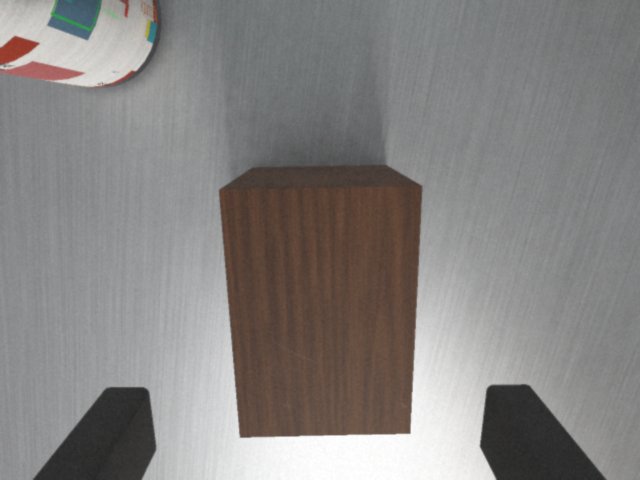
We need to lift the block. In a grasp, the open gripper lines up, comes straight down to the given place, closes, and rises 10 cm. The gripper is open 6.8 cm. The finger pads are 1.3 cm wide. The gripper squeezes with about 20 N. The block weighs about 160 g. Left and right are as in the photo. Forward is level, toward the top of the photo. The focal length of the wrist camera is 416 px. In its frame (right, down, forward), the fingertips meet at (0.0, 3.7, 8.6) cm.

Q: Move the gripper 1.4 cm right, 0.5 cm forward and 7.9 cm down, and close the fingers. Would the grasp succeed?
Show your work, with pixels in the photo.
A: Open fingertips: (266, 267) and (441, 266)
Their height above the table: 2.2 cm
Way in: a finger hits the block at (247, 335).
Answer: No

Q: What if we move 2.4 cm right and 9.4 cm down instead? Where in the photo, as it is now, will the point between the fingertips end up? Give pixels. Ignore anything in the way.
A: (373, 267)
